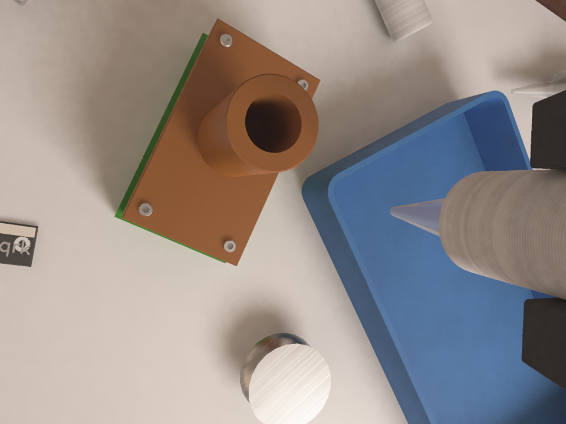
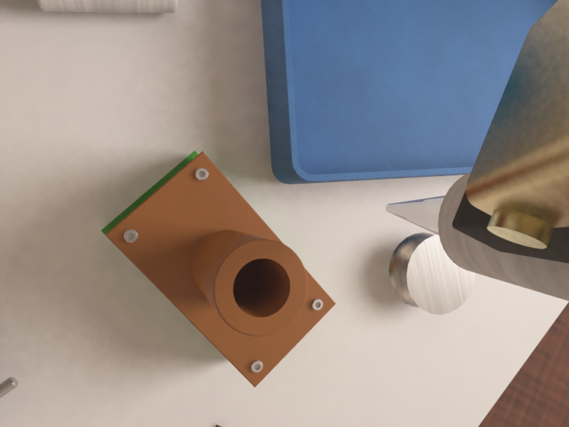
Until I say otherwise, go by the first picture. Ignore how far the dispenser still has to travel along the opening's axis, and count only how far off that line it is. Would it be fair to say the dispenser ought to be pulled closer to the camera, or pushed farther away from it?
pulled
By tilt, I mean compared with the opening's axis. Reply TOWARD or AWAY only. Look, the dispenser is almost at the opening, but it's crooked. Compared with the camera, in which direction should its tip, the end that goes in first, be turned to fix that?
TOWARD
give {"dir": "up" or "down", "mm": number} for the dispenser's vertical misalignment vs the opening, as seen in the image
{"dir": "down", "mm": 25}
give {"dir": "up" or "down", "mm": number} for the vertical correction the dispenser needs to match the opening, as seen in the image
{"dir": "up", "mm": 25}
